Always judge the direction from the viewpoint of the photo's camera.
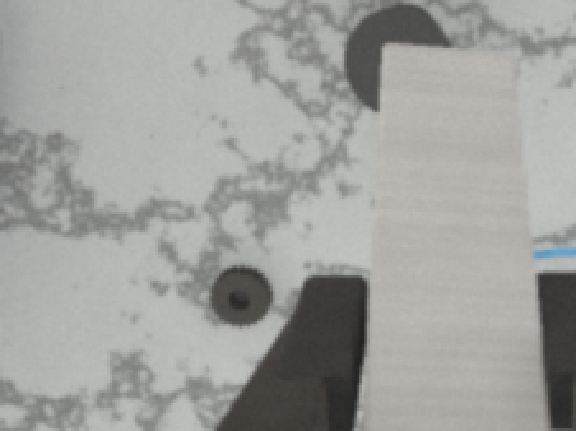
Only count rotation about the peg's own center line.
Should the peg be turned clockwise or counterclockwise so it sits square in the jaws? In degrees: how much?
Counterclockwise, 6 degrees
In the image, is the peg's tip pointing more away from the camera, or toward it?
Away
